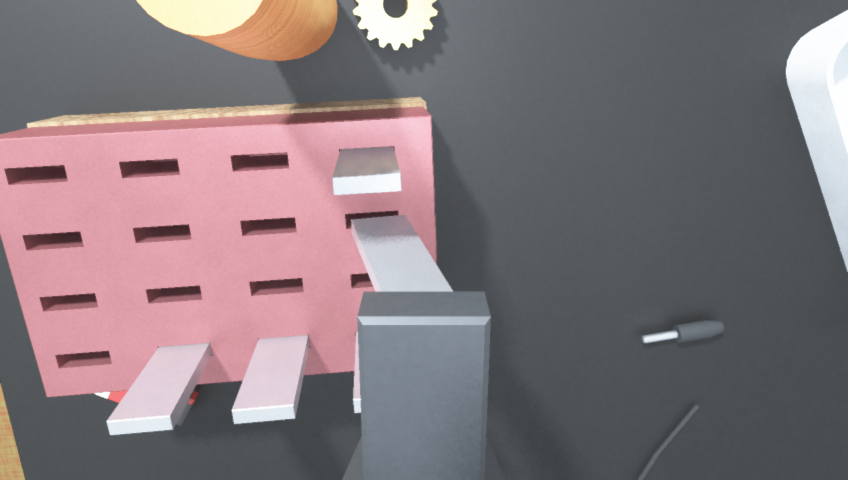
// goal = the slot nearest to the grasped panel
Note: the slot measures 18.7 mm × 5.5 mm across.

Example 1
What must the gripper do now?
Swing the grasped panel's tail end 11° left and 9° to the near side, pivoting on its leading end. Turn it 2° counterclockwise, as seen from its tail end. Shift the grasped panel 2.0 mm left and 1.9 mm to the far side. Then guide it straight in.
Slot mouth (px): [372, 219]
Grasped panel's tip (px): [378, 223]
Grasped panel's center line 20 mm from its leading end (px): [392, 251]
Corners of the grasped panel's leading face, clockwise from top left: [351, 219], [404, 214], [404, 227], [351, 232]
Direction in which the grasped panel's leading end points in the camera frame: [-0.28, -0.44, 0.85]
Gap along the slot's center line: 11.5 mm
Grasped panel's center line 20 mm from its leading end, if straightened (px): [379, 242]
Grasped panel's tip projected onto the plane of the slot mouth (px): [377, 214]
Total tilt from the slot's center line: 14°
